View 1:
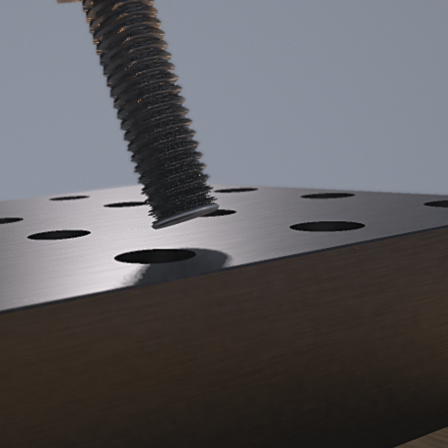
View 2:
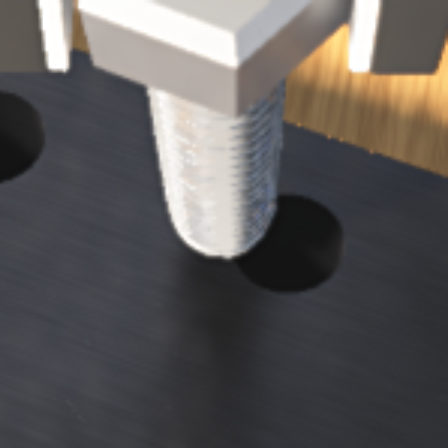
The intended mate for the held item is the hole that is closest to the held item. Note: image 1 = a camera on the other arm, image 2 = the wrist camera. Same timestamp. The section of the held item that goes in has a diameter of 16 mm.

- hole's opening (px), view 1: (154, 255)
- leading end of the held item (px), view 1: (186, 219)
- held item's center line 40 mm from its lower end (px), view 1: (131, 48)
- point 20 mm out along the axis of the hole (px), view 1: (150, 161)
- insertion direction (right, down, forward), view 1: [0.07, 0.98, 0.20]
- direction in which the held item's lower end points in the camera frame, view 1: [0.30, 0.95, -0.03]
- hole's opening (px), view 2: (288, 243)
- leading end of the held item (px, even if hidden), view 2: (222, 203)
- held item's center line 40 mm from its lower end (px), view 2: (216, 61)
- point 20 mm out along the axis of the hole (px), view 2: (298, 144)
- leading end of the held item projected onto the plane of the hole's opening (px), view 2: (221, 232)
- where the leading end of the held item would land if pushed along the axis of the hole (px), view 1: (187, 248)
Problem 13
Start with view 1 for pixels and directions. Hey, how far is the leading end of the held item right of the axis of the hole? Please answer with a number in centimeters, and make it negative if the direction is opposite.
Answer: +0.71
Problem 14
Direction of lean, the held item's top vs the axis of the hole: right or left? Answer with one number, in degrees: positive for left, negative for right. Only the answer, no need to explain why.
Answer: +14.9
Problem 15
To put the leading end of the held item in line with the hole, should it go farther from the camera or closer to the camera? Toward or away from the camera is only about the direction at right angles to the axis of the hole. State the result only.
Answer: closer
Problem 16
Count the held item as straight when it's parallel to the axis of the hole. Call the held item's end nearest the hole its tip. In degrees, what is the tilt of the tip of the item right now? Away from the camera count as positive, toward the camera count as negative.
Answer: -11.5°
